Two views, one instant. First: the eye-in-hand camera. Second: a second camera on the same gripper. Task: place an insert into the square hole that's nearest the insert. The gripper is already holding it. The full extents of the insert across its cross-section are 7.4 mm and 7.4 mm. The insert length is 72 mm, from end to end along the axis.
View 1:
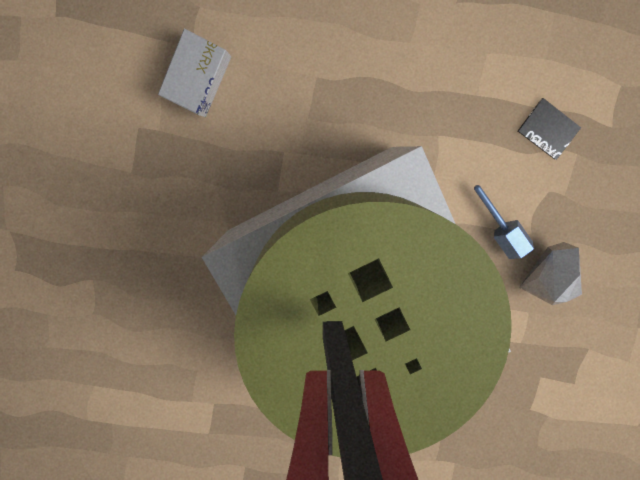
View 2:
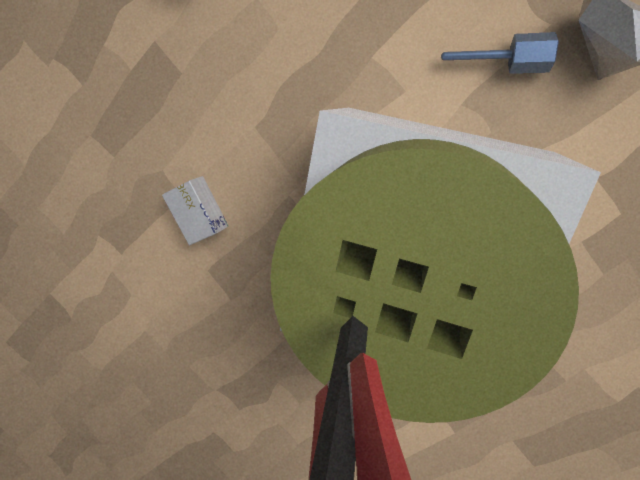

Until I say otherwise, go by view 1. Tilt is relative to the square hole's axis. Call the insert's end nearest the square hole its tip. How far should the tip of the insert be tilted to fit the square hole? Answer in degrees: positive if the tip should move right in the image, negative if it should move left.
+2°

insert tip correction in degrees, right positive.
2

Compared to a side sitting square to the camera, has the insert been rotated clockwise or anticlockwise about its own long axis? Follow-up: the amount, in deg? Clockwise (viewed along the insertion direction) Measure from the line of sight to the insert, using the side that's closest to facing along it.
11° clockwise

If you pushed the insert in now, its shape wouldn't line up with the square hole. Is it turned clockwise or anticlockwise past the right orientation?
It's turned clockwise past it.

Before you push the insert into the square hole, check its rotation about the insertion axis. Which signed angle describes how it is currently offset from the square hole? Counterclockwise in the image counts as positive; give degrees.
-27°

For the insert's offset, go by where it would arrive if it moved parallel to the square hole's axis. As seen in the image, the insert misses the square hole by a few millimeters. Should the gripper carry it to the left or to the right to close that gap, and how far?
To the left, 2.4 mm

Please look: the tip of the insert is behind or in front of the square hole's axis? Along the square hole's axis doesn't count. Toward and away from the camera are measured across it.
behind

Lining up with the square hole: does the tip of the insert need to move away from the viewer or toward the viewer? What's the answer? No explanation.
toward

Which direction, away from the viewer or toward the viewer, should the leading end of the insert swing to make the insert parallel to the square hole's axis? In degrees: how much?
5° away
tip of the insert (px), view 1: (332, 329)
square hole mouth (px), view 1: (323, 303)
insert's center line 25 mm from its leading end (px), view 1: (340, 368)
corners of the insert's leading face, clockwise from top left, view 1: (322, 320), (342, 320), (341, 337), (322, 338)
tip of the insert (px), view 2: (354, 326)
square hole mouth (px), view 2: (344, 307)
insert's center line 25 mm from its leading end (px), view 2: (348, 367)
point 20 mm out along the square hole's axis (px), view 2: (333, 332)
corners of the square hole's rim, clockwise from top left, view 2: (337, 295), (356, 301), (352, 318), (333, 313)
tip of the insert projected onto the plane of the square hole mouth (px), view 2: (359, 311)
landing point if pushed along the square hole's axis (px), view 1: (330, 316)
